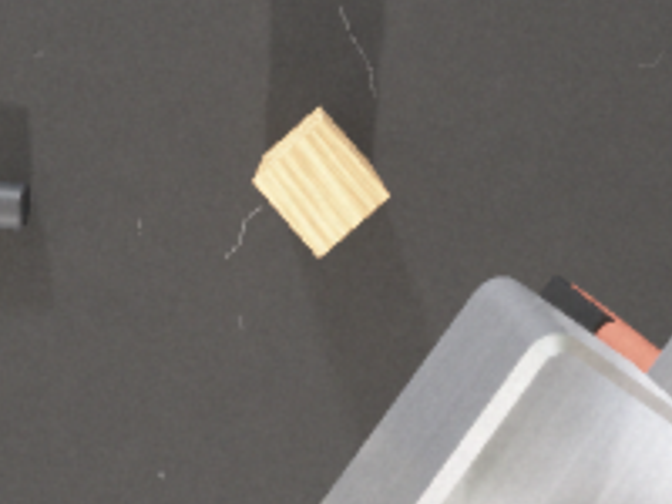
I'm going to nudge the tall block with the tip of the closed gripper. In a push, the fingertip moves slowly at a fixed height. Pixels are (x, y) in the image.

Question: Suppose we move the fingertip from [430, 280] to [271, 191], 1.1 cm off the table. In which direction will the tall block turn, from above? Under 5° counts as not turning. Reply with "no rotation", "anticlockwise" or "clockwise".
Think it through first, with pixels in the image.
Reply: In the image, it goes mostly left.
The center of mass is at [319, 172]. Projected to the push's height, it's at [318, 163].
The push's line passes below the center of mass.
Pushing left, below the center of mass, turns it clockwise.
Answer: clockwise
